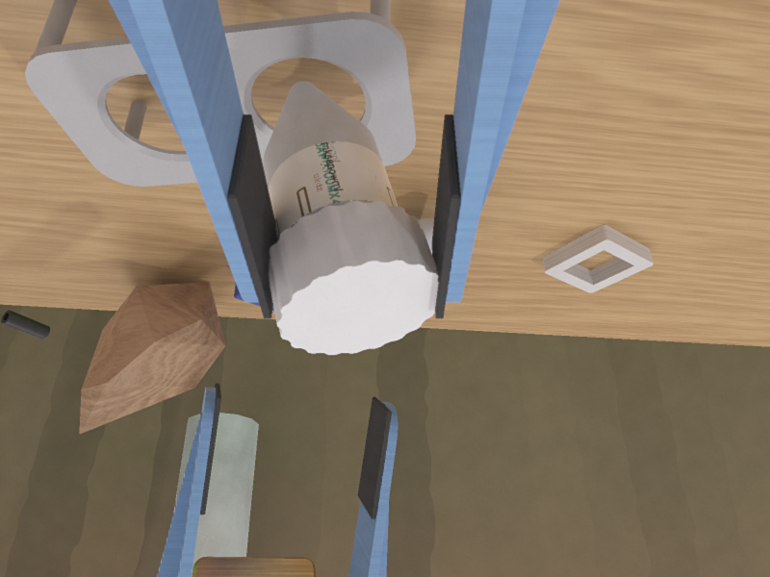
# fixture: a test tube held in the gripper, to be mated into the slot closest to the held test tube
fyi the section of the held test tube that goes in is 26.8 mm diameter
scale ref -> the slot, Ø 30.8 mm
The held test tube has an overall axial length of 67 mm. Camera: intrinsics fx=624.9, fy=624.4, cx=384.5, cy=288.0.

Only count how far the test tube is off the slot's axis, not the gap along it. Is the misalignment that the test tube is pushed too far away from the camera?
No
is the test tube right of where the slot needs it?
no
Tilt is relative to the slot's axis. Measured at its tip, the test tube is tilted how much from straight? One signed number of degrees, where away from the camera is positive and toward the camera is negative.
+7°
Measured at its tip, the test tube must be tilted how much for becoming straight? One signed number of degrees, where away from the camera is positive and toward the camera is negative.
-7°
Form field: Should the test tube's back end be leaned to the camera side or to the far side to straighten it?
The back end should be leaned 7° to the far side.
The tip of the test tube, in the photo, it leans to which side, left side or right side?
left
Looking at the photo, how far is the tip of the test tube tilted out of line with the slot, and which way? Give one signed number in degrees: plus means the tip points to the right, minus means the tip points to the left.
-13°
